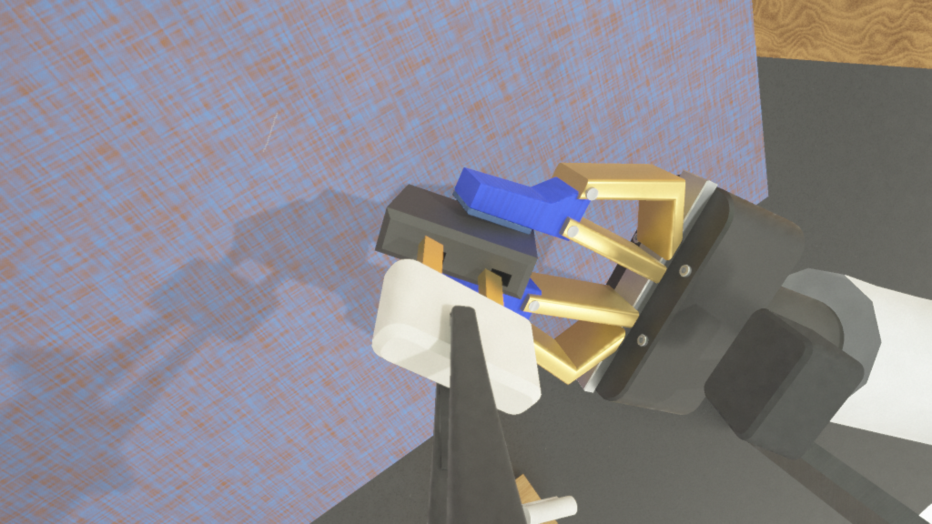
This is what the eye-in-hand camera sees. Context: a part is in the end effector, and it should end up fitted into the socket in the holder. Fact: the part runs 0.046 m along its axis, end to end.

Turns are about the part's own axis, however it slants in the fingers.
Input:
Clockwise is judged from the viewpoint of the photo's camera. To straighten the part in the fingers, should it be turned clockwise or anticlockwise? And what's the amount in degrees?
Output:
23.6° anticlockwise
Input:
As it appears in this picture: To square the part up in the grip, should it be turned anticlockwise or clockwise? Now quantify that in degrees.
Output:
23.6° anticlockwise
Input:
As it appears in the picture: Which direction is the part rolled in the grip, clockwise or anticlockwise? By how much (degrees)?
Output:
23.6° clockwise
